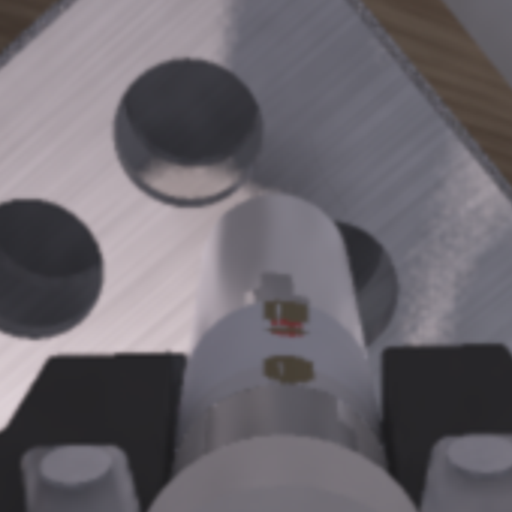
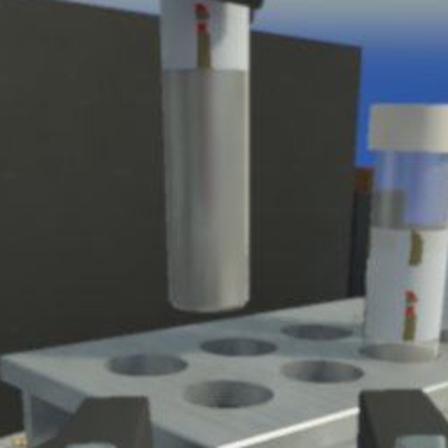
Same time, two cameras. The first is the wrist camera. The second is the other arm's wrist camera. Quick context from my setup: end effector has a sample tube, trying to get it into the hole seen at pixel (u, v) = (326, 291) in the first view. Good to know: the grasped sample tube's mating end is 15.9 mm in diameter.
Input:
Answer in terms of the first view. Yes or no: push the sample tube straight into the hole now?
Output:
No. Shift the sample tube 5.4 mm to the right and 7.1 mm further from the camera. Then guide it straight in.
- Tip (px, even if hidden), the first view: (274, 263)
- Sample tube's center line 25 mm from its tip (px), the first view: (276, 328)
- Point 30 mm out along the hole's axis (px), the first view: (341, 377)
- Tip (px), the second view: (208, 304)
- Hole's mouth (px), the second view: (238, 347)
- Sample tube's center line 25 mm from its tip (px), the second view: (206, 176)
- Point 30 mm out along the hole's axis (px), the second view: (241, 202)
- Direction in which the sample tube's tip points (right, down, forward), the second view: [0.00, 0.94, 0.35]
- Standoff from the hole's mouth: 10.4 mm
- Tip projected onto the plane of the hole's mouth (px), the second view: (208, 353)
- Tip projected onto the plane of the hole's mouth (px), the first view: (272, 239)

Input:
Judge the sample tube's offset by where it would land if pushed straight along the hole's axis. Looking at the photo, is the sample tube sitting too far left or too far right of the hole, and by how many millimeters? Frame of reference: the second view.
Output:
Too far left, 6.3 mm
